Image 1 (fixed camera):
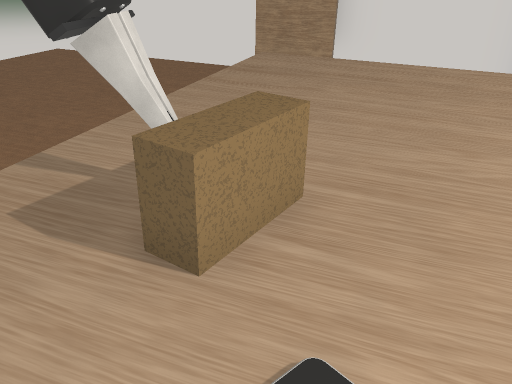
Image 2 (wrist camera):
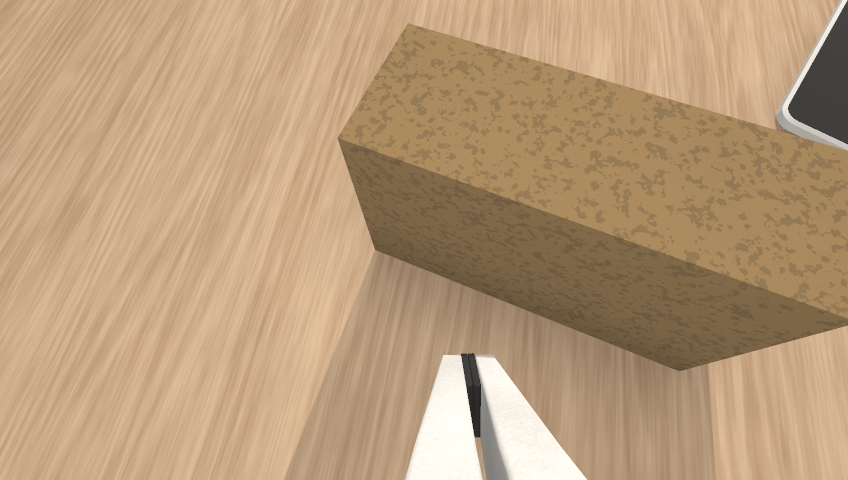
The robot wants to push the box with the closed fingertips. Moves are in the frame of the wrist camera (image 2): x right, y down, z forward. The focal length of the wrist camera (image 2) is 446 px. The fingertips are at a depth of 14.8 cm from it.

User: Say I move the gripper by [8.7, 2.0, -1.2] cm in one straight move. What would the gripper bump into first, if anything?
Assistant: Nothing
